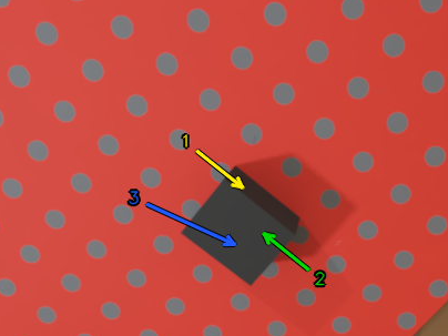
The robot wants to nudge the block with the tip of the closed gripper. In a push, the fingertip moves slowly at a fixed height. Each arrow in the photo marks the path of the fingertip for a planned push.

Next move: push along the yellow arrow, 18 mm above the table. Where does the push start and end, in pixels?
From (197, 151) to (242, 187)

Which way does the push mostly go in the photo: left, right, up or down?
right

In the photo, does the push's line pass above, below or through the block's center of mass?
Above it

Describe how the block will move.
It slides, and turns clockwise by about 20° (seen from above).
